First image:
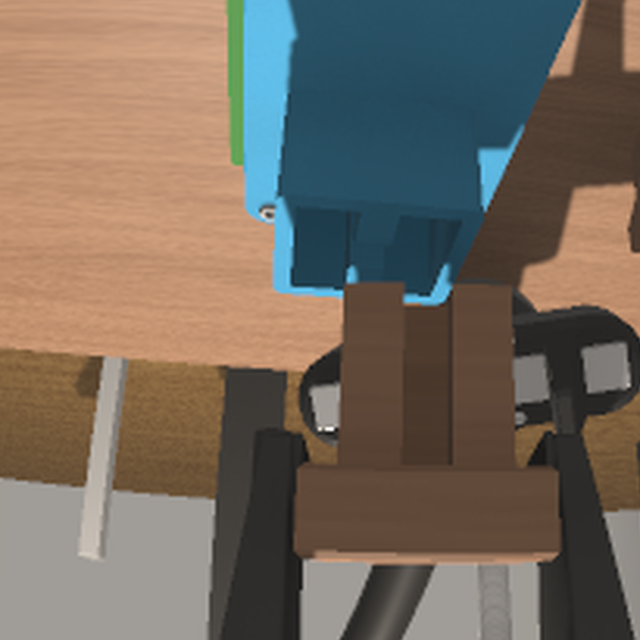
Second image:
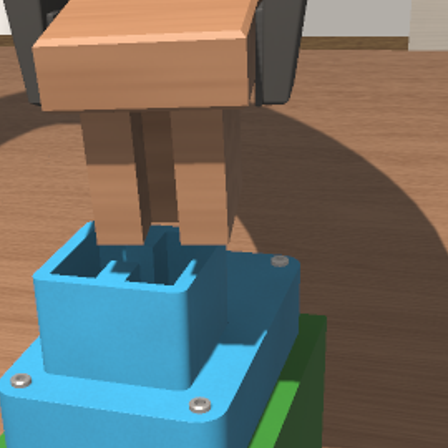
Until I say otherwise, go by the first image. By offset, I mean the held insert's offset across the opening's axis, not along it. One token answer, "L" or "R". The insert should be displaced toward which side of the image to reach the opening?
L
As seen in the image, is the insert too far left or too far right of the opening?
Too far right
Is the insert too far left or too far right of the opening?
right
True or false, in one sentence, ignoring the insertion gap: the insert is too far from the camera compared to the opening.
True, it is too far from the camera.
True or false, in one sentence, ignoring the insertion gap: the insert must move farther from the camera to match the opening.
False, it must not move farther from the camera.
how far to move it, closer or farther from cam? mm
closer, 1.9 mm
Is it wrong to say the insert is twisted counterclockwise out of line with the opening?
No
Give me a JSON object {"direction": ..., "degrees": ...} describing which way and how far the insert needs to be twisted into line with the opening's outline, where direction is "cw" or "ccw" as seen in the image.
{"direction": "cw", "degrees": 8}
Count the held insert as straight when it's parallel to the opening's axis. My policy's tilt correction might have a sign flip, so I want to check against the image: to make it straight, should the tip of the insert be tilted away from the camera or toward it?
The tip should be tilted away from the camera.
